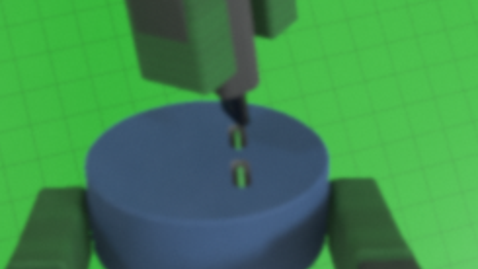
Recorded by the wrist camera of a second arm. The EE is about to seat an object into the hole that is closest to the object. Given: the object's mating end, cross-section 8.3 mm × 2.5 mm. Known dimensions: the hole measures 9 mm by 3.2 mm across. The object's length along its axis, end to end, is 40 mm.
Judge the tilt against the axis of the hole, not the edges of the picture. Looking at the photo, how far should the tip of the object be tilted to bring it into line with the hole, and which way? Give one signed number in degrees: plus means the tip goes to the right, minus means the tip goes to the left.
-7°
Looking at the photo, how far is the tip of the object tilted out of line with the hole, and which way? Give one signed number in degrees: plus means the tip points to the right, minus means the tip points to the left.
7°
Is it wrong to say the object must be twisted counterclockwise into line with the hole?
Yes
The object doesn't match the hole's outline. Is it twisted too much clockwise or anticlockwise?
anticlockwise
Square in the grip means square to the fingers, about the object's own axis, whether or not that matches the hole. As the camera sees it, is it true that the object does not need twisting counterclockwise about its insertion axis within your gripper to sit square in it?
No
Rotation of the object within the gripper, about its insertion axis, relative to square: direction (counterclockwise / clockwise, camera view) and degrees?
clockwise, 28°
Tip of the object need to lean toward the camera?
Yes
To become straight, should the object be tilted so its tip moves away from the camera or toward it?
It should be tilted so its tip moves toward the camera.
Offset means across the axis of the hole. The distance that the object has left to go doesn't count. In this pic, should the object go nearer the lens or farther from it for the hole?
Farther
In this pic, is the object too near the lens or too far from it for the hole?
Too near
